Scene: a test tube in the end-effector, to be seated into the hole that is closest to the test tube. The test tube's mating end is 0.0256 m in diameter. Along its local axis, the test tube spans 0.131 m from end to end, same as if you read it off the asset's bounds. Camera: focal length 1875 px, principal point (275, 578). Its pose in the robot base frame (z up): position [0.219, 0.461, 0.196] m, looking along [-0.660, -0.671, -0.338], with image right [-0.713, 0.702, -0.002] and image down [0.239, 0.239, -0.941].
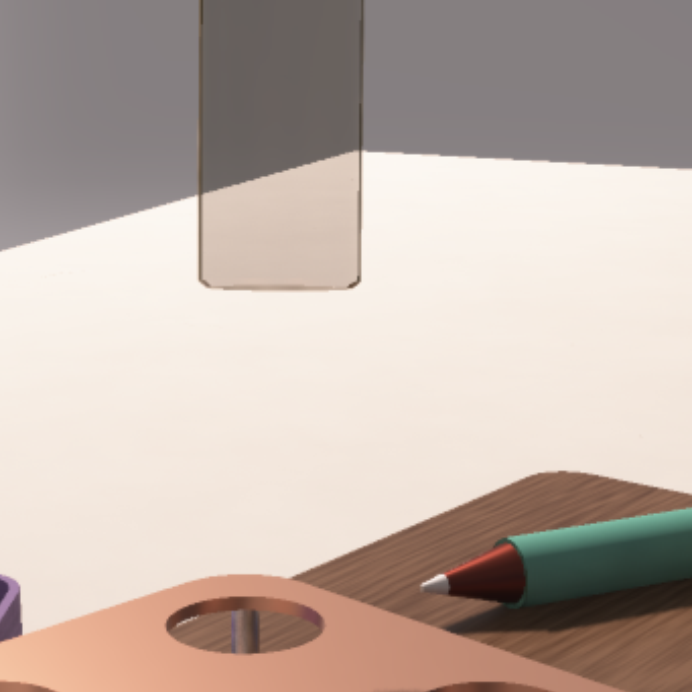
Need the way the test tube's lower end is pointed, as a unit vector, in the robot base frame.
[0.17, 0.16, -0.97]
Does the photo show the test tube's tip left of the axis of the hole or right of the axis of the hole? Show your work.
Lower end at (279, 288), hole at (245, 624)
Gap along the axis ≈ 54.1 mm
Pushed straight in, it lands at (279, 610)
Its miss has a component of 34.6 px right
Scale that way ≈ 6.04 px/mm
Offset = 34.6 / 6.04 = 5.7 mm
=> right
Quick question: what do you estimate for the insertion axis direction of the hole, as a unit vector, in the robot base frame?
[0.00, 0.00, -1.00]
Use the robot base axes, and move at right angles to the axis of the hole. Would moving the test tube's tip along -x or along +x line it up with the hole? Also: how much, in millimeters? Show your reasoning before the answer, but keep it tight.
Move right ≈ -5.7 mm, along [-0.72, 0.70, 0.00]
Move farther from the camera ≈ -6.3 mm, along [-0.70, -0.72, 0.00]
x: -5.7 × -0.72 + -6.3 × -0.7 = 8.5 mm
=> +x, 8.5 mm
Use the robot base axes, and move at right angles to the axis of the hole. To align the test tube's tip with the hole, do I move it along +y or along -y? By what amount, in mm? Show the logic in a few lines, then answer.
Move right ≈ -5.7 mm, along [-0.72, 0.70, 0.00]
Move farther from the camera ≈ -6.3 mm, along [-0.70, -0.72, 0.00]
y: -5.7 × 0.7 + -6.3 × -0.72 = 0.5 mm
=> +y, 0.5 mm
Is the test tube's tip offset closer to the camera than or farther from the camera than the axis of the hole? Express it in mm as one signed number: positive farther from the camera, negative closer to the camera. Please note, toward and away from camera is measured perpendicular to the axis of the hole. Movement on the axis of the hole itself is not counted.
6.3
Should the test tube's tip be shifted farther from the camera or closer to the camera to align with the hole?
closer
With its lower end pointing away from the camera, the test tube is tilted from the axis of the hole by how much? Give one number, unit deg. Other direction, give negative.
-13
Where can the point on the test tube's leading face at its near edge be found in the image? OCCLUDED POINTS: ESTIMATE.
(280, 285)
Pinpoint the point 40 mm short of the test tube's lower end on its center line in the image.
(281, 27)
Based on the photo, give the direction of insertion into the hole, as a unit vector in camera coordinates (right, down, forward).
[0.00, 0.94, 0.34]
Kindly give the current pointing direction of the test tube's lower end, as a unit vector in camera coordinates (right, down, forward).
[-0.01, 0.99, 0.11]
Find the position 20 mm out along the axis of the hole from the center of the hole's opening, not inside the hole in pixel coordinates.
(244, 507)
